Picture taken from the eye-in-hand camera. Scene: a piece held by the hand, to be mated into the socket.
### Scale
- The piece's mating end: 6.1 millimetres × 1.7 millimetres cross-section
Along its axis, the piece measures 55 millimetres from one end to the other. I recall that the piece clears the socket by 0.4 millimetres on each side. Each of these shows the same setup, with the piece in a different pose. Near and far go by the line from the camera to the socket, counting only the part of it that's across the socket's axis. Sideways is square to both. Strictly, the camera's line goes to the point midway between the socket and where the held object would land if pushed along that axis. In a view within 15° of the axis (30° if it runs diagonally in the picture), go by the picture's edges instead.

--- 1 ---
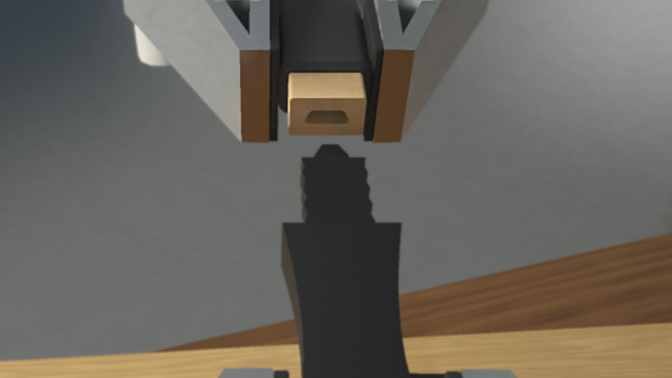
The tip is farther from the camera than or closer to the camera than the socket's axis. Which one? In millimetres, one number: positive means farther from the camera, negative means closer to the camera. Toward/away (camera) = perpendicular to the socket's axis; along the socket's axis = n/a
0.0
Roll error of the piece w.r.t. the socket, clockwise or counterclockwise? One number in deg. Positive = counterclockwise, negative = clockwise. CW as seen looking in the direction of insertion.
0
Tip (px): (329, 146)
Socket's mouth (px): (327, 117)

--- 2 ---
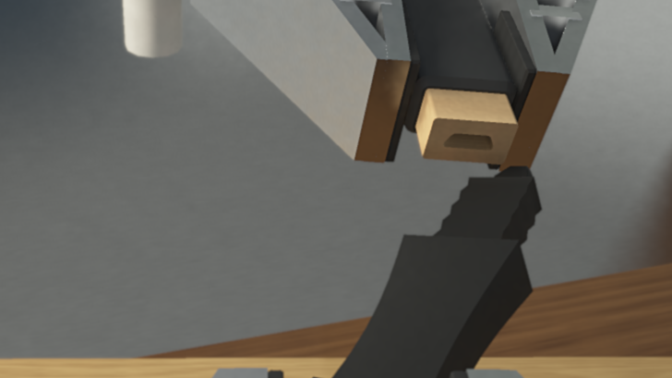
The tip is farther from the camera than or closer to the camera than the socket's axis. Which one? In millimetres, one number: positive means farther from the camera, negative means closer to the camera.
6.7
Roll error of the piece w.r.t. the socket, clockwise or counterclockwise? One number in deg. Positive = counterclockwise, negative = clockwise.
30
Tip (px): (518, 168)
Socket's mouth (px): (469, 141)

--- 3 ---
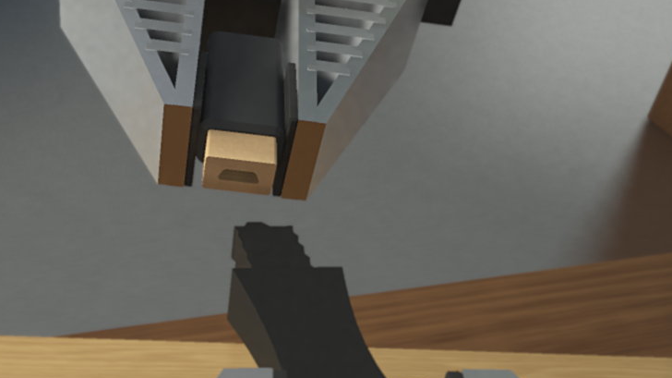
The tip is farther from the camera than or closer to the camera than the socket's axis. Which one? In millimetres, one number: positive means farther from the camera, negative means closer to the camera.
0.4
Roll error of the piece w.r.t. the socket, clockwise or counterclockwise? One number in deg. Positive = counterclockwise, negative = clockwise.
1
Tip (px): (254, 224)
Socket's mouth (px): (238, 176)

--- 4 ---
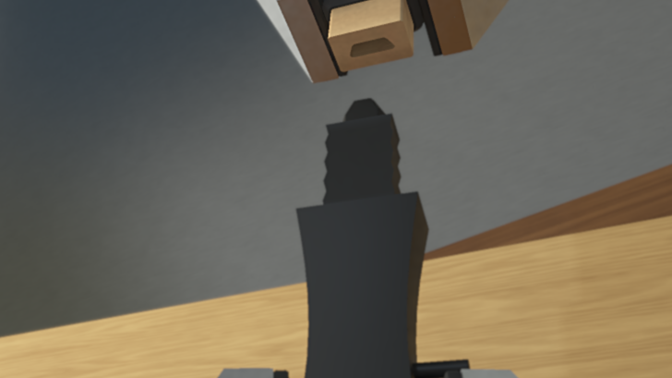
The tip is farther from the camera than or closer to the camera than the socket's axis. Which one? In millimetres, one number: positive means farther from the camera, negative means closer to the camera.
-2.0
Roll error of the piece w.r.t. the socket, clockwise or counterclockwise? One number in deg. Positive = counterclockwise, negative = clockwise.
-3
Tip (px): (363, 101)
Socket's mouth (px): (370, 47)

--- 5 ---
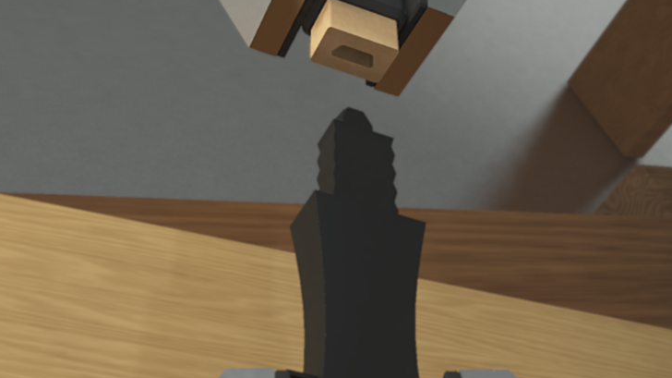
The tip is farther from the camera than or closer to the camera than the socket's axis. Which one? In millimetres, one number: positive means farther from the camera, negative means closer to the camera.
0.3
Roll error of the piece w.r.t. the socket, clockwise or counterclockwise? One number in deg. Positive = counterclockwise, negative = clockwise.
0
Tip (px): (354, 111)
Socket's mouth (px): (354, 55)

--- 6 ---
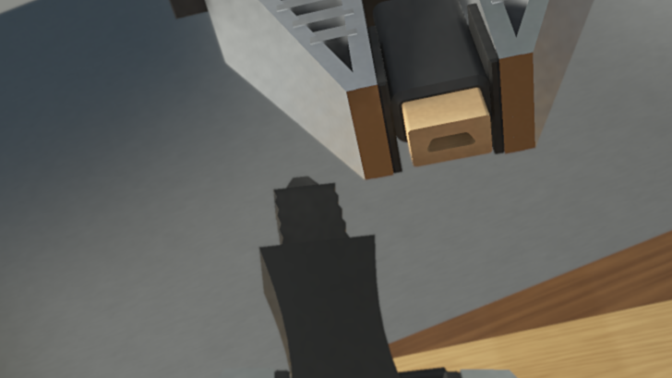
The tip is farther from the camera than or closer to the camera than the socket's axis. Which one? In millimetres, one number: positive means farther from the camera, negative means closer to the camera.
2.0
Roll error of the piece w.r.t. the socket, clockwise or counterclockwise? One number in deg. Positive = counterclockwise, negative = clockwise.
-10
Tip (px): (300, 179)
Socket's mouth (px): (450, 141)

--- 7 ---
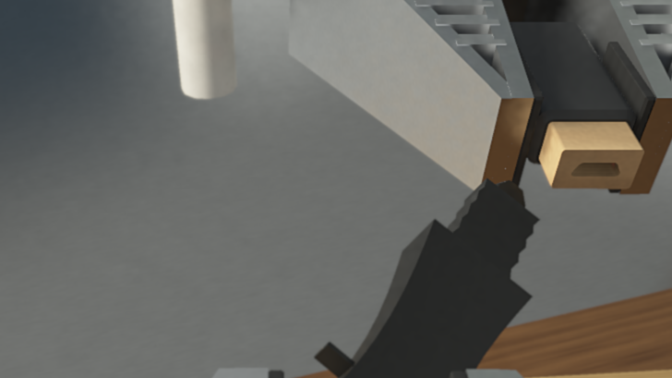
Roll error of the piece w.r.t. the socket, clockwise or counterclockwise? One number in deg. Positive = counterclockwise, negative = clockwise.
-25
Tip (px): (514, 187)
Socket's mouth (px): (596, 169)

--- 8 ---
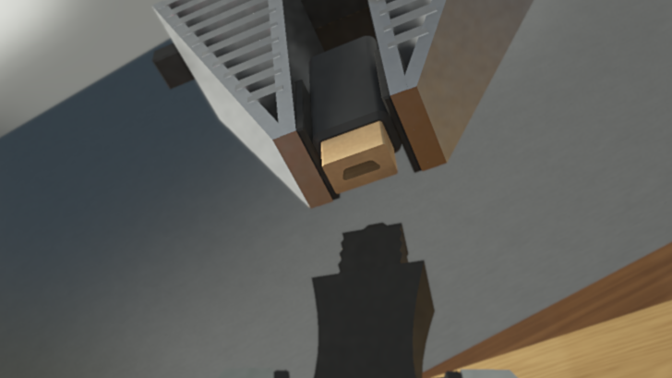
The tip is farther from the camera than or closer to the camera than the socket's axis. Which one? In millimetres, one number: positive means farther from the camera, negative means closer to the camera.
-1.7
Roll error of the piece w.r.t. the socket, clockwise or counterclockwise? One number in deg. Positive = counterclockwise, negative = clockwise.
-9
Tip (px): (376, 225)
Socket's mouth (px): (360, 169)
